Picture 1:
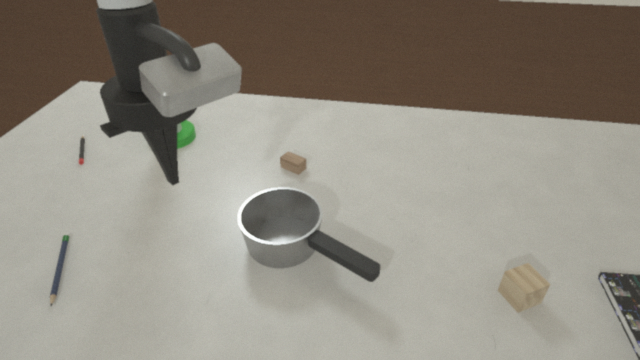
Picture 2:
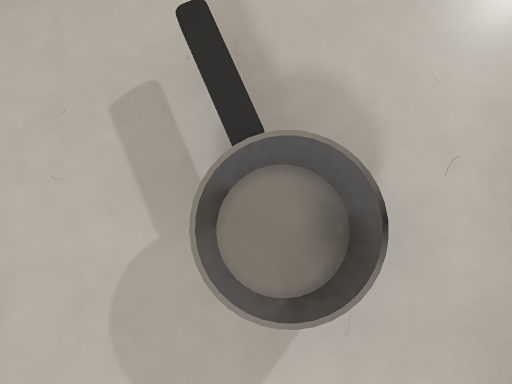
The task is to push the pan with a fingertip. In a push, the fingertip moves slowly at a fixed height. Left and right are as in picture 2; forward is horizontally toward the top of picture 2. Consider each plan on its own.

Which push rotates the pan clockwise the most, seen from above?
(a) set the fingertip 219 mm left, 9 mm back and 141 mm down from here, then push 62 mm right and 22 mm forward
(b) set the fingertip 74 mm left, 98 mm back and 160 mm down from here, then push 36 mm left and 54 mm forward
(a)
